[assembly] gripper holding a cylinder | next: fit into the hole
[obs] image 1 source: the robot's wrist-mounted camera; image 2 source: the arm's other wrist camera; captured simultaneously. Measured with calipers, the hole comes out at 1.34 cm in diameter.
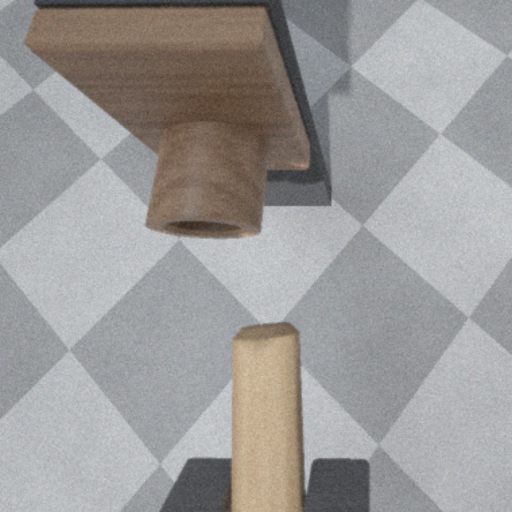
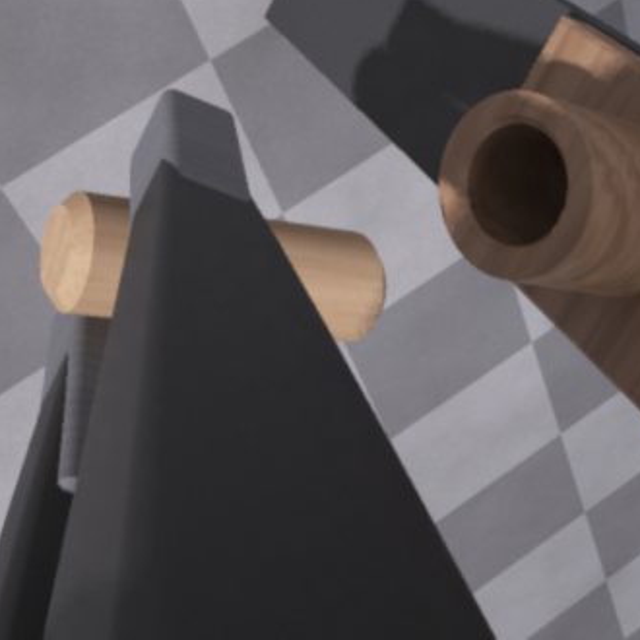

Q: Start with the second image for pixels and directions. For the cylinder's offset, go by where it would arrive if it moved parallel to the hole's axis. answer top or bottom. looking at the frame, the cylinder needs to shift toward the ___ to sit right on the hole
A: top
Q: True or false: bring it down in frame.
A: False
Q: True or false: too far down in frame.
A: True
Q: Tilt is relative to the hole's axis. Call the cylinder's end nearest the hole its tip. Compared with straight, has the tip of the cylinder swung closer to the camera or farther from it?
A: closer
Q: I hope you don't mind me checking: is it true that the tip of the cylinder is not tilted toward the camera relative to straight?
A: No
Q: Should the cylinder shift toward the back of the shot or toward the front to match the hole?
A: Toward the front
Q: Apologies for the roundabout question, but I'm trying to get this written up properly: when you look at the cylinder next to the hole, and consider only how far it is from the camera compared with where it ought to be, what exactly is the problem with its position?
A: It's too far from the camera
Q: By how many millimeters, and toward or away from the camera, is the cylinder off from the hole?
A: 3.7 mm away from the camera.
